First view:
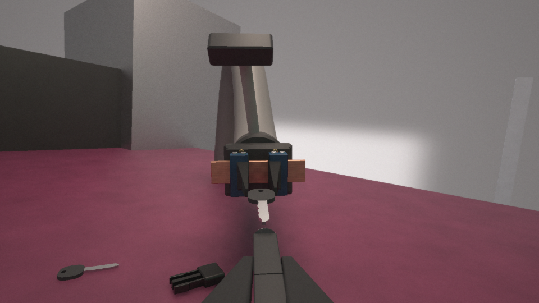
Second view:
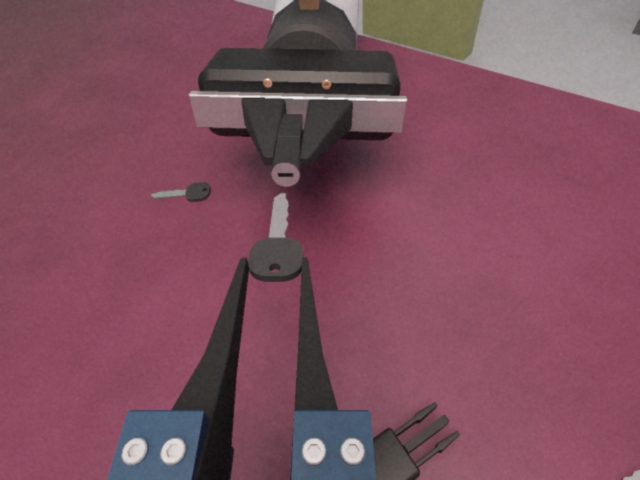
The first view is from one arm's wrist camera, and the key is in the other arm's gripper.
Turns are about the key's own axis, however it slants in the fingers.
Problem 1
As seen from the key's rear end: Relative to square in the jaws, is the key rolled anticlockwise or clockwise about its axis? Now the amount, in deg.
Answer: 0°
